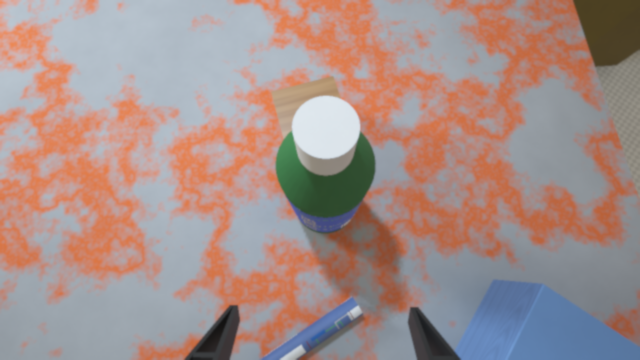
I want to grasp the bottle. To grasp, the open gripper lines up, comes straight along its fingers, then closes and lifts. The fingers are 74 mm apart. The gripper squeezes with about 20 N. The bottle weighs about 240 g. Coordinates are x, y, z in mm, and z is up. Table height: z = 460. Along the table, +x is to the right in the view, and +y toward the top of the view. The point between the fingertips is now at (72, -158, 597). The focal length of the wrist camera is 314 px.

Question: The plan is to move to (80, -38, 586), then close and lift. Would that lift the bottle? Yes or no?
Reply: Yes
